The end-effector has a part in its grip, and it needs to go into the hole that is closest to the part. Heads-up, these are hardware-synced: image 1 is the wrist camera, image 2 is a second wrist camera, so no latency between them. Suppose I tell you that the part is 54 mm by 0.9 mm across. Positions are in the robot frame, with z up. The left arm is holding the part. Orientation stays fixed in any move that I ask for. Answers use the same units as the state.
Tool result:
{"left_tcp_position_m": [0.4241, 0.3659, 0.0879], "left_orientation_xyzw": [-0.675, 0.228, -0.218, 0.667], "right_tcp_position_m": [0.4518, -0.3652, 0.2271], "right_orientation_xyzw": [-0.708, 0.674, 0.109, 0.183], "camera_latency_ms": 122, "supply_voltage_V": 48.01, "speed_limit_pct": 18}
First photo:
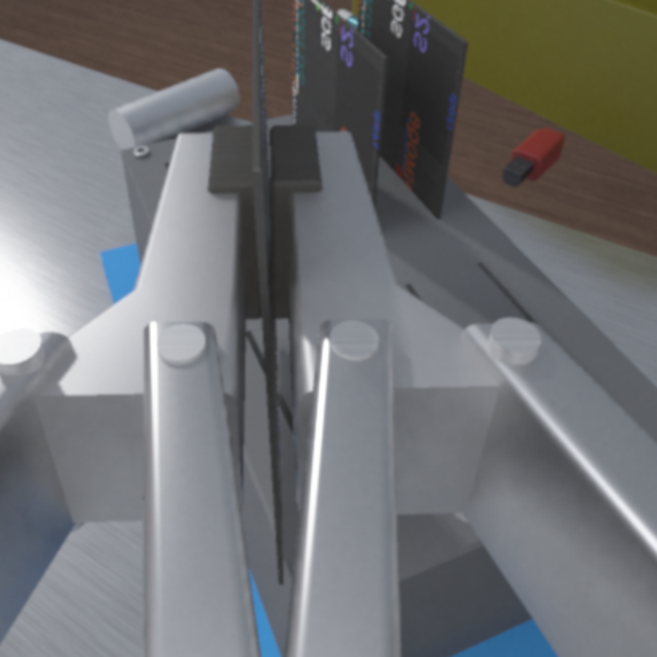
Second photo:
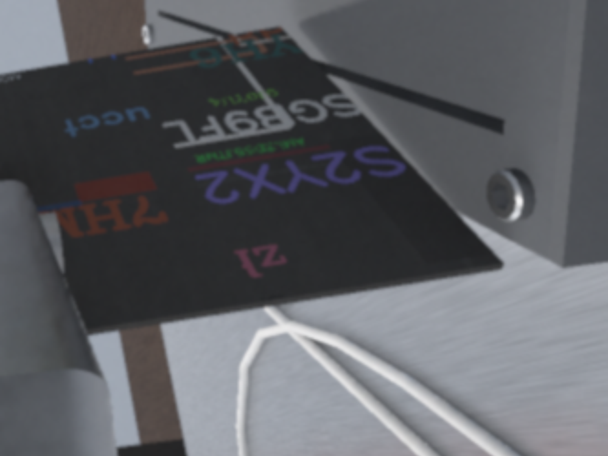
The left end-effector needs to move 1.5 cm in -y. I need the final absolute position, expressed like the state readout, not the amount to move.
[0.4241, 0.3509, 0.0879]
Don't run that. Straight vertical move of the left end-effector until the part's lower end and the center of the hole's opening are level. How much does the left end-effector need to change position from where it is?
[0.0000, 0.0000, -0.0009]
